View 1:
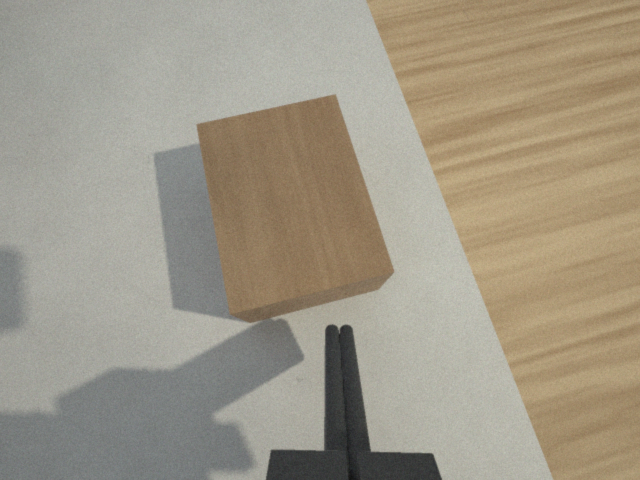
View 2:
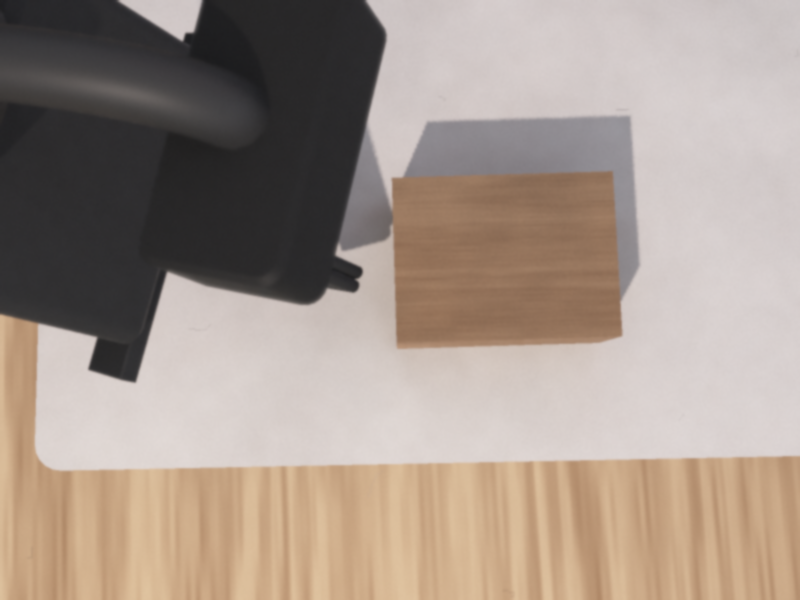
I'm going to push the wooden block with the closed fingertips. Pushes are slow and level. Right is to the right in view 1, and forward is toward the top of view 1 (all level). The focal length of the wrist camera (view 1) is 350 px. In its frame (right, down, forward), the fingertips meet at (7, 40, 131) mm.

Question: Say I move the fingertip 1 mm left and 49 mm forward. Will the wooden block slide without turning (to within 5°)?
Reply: No.

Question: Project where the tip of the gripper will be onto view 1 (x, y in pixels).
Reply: (334, 222)

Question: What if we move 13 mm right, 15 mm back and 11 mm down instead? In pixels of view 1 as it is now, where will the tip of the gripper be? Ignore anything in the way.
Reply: (371, 386)
